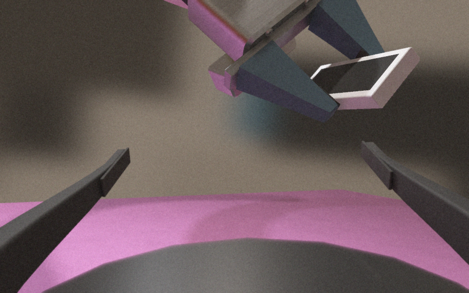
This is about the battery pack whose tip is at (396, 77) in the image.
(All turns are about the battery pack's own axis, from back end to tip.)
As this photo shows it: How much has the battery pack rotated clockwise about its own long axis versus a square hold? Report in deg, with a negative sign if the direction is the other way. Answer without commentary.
-9

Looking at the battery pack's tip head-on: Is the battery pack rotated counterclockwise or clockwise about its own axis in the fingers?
Counterclockwise

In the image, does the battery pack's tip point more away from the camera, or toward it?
Toward

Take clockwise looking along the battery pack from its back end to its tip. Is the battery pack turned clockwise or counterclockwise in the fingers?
Clockwise

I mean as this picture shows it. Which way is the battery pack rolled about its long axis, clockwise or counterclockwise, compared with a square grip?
Counterclockwise
